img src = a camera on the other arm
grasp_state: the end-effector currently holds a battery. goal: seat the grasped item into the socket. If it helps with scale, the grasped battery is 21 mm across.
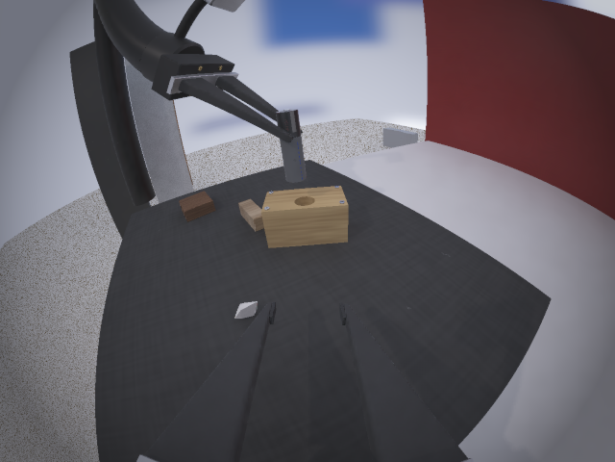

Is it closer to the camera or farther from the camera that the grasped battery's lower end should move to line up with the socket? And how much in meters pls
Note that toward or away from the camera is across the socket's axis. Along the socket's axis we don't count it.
Hard to tell from this view: probably between 0.0070 m closer and 0.0040 m farther. A closer look or another angle would help.
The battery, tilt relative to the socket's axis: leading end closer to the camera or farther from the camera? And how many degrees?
1° farther
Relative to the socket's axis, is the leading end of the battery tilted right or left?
right
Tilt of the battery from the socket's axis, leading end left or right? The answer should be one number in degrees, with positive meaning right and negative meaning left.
2
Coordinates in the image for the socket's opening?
x=304, y=201
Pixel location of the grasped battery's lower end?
x=296, y=178
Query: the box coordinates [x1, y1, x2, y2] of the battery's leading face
[286, 175, 306, 183]
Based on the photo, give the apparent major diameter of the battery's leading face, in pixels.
20
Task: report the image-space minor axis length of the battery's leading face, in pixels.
7
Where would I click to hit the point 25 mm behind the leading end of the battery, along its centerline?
x=293, y=155
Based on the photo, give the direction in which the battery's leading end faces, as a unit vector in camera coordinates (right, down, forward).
[0.11, 0.82, 0.56]
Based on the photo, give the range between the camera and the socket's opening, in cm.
25.3 cm
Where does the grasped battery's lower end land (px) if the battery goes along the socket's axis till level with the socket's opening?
x=298, y=200
